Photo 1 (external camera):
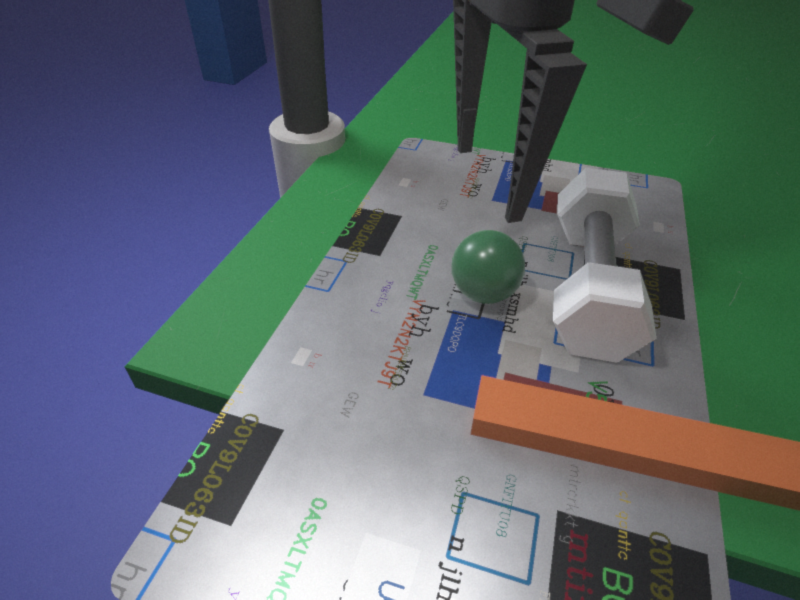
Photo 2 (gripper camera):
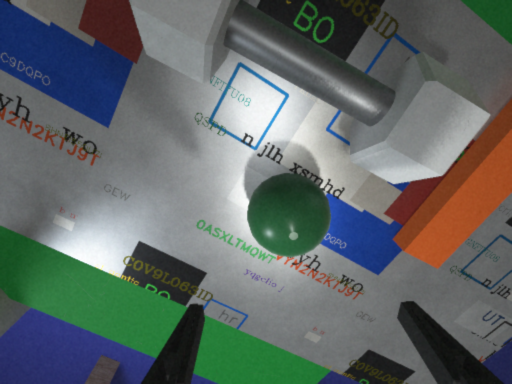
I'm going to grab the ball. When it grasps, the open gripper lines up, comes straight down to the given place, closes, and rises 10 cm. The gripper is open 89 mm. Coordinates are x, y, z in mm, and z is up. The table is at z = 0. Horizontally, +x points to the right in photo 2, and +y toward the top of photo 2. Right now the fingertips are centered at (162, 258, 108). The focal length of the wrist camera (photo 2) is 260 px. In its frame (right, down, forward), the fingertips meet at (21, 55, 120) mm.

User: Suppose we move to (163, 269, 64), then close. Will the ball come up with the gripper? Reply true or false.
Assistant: false
